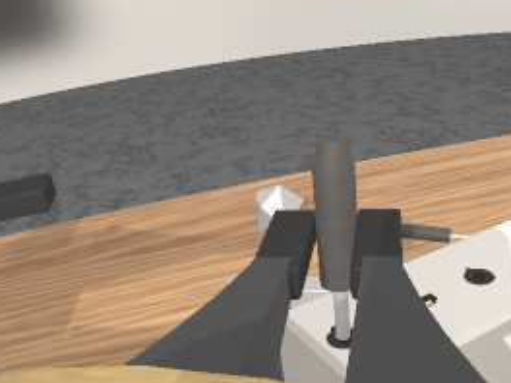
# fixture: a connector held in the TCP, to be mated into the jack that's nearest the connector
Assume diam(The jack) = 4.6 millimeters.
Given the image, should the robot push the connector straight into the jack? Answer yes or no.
Yes. It's lined up and straight, so guide it straight in.
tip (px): (343, 337)
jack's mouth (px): (344, 338)
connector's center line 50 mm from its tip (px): (333, 165)
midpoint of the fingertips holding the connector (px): (337, 222)
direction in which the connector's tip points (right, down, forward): [0.01, 0.89, 0.46]
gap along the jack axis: 0.2 mm
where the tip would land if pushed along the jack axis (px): (343, 338)
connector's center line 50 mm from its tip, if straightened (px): (333, 165)
